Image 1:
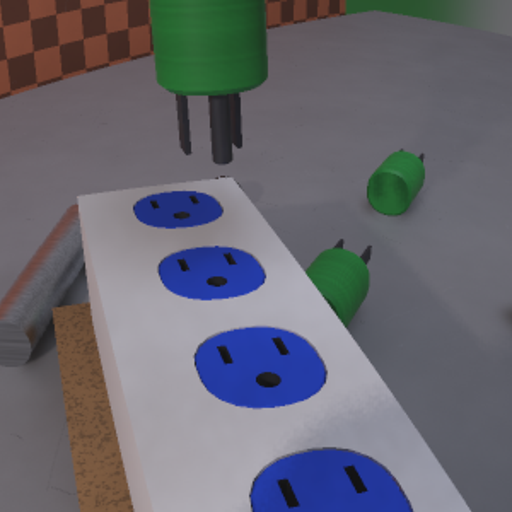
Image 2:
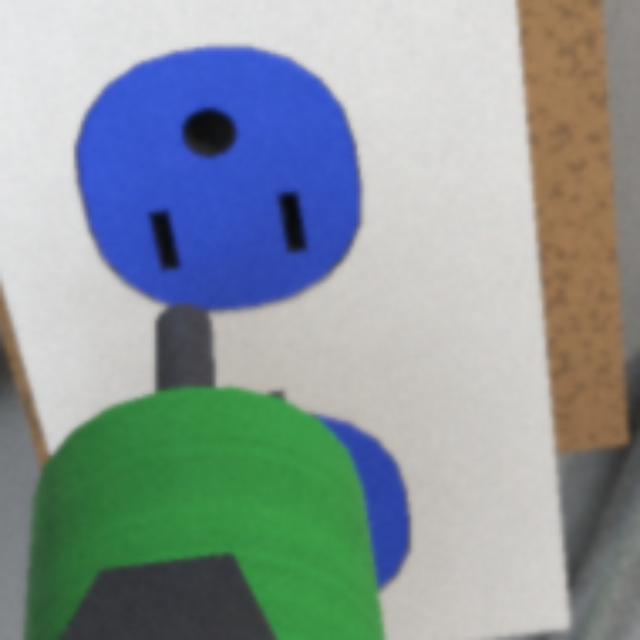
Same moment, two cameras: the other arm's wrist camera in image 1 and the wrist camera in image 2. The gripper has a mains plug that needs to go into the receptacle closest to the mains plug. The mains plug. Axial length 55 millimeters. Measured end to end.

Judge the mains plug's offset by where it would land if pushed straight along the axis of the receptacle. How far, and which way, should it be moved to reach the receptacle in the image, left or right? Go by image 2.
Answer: 2 mm right
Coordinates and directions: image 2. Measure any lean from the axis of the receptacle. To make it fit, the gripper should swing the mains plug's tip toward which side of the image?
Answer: Right
